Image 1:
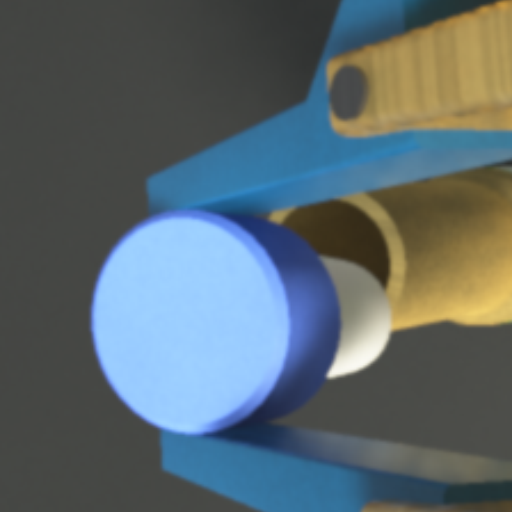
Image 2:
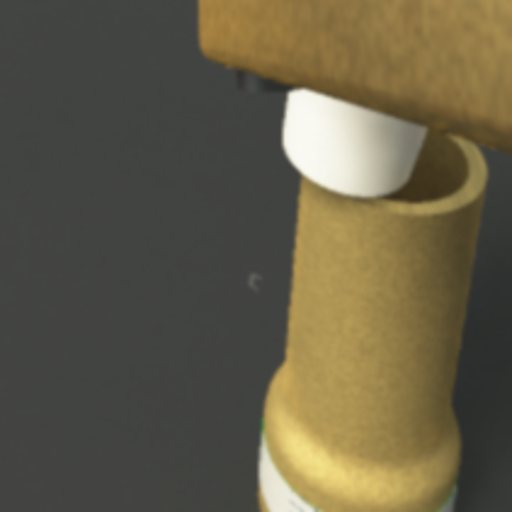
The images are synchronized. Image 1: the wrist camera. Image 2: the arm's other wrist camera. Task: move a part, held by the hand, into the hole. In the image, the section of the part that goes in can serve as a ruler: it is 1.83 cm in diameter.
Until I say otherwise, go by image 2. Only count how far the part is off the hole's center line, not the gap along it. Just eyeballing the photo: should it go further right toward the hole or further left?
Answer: It should go further right.
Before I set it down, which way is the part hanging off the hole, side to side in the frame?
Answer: Left
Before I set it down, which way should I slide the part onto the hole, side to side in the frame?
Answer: Right
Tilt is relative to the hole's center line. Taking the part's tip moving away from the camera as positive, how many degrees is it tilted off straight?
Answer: 3.1°
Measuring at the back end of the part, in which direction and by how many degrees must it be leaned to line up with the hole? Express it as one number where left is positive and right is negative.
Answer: +6.5°
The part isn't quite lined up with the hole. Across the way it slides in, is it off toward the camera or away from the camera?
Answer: toward
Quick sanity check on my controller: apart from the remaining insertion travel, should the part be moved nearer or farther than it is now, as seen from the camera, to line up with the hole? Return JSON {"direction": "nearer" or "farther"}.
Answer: {"direction": "farther"}
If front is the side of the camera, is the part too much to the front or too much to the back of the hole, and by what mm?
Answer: Too much to the front, 5.2 mm.
